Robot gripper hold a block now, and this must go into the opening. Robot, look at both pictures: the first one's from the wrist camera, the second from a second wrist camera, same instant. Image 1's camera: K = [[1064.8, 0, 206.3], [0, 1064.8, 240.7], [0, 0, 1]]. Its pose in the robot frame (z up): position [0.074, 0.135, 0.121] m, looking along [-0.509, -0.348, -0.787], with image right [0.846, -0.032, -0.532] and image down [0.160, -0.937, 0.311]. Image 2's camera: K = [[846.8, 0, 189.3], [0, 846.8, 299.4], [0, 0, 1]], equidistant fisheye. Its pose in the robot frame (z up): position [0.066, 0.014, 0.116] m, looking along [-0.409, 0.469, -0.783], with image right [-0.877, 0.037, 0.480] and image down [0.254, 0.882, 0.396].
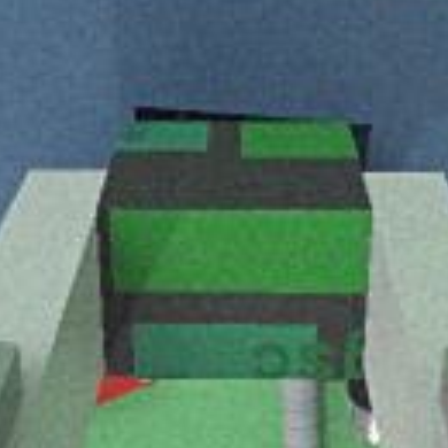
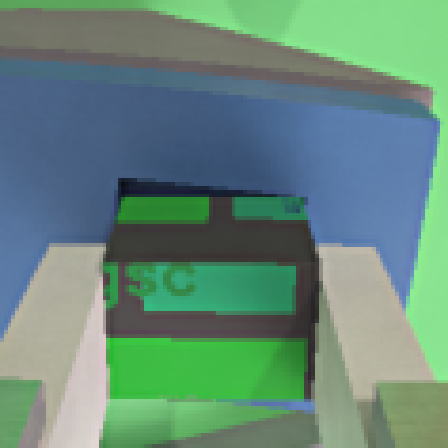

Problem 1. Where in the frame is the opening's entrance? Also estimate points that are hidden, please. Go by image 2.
(204, 252)

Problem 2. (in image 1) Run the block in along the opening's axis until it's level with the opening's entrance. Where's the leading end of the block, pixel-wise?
(235, 194)

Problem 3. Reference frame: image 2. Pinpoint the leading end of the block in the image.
(212, 256)

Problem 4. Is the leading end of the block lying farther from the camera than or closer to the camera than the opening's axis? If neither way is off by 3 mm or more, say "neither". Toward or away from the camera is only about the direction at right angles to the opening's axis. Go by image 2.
neither

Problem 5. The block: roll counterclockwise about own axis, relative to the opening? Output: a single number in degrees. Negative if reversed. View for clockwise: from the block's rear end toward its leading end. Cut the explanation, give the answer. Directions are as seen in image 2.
5

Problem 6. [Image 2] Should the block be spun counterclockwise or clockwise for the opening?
Clockwise

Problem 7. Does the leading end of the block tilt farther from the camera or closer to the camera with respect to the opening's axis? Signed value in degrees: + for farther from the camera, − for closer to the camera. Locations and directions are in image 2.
0

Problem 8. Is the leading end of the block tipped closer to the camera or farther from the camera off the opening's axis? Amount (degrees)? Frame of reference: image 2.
0 degrees

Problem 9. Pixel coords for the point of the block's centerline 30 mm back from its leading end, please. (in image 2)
(211, 324)

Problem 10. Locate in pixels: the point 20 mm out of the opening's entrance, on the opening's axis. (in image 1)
(252, 251)

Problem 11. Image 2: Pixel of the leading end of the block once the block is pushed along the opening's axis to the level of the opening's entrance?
(212, 254)

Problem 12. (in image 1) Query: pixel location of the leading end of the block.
(235, 197)

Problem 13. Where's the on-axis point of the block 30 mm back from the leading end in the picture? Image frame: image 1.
(233, 283)

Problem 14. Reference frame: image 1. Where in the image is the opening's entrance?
(245, 197)

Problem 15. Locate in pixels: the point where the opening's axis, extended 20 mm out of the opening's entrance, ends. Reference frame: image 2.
(197, 292)

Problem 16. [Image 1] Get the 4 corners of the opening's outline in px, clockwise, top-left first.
(134, 105), (372, 124), (347, 281), (124, 265)

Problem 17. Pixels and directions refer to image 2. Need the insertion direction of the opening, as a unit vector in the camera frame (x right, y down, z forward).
[0.08, -0.40, 0.91]
